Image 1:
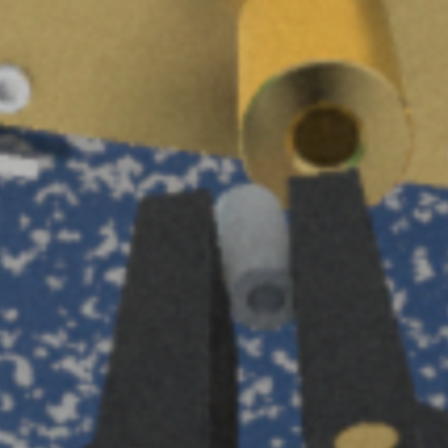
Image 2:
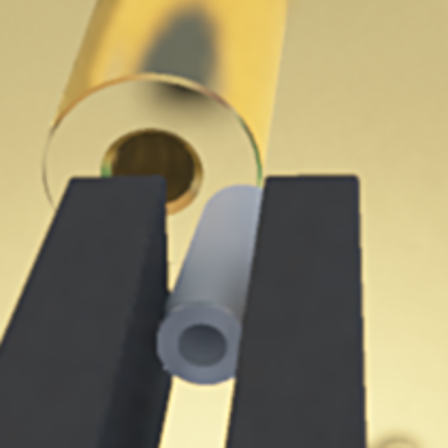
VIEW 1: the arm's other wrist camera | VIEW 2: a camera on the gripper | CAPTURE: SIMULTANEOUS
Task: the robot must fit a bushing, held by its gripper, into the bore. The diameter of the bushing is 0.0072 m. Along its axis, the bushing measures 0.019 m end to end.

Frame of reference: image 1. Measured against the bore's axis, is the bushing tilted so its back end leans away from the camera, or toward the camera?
Away
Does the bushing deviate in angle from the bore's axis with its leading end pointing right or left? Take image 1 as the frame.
Left
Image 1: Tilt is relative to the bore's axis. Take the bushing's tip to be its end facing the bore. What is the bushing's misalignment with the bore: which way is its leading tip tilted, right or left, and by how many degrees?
Left, 5 degrees
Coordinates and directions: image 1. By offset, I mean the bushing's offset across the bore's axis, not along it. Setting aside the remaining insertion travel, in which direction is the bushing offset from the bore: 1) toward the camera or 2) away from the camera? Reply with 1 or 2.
2
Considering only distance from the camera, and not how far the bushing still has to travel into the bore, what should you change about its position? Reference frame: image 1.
Move it closer to the camera
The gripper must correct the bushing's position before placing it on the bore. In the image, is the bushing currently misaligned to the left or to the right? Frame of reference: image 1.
To the left
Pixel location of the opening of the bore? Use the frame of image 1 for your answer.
(326, 140)
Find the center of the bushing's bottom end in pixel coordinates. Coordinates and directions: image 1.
(247, 215)
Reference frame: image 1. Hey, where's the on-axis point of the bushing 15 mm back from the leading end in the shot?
(262, 281)
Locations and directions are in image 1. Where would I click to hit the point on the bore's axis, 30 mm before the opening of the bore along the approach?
(339, 258)
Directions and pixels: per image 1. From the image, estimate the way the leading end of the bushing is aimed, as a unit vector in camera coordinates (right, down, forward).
[-0.10, -0.26, 0.96]
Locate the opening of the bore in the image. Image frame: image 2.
(152, 173)
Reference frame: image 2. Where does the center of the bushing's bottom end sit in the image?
(244, 223)
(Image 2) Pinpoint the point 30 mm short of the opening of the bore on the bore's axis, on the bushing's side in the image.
(102, 370)
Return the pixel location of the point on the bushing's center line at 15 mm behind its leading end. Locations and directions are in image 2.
(212, 318)
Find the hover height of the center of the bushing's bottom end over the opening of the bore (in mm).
12.3 mm
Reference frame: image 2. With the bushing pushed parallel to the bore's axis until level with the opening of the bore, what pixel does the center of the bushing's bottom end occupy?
(255, 151)
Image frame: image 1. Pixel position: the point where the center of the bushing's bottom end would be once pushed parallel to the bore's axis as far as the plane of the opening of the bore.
(247, 169)
